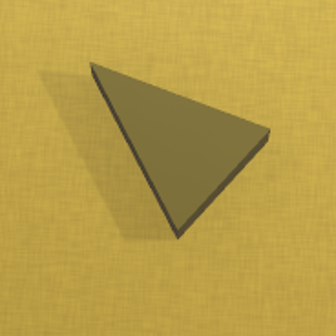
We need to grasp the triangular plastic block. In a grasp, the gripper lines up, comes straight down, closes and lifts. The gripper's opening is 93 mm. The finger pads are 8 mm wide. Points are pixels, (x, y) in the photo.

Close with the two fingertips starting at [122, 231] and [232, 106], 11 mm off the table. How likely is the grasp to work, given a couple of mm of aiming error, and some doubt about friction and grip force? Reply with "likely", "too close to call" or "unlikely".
likely
